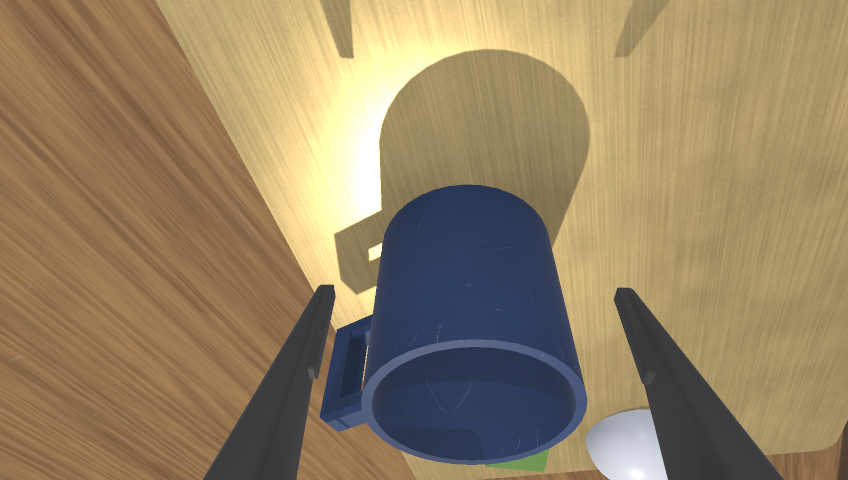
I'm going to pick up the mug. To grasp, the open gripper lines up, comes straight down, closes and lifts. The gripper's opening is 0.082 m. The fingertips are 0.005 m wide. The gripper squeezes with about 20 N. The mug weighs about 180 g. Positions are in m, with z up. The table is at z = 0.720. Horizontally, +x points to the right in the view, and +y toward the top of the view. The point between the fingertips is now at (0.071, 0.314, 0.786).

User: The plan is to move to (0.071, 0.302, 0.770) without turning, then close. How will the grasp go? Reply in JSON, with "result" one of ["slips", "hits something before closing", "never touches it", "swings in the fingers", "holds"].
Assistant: {"result": "slips"}

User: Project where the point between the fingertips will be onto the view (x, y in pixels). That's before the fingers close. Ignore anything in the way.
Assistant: (468, 278)

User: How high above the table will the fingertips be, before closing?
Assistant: 0.050 m

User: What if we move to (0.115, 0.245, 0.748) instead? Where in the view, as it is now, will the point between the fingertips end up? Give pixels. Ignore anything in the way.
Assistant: (561, 339)

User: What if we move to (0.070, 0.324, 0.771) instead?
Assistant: (471, 231)

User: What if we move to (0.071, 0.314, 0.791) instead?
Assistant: (474, 301)
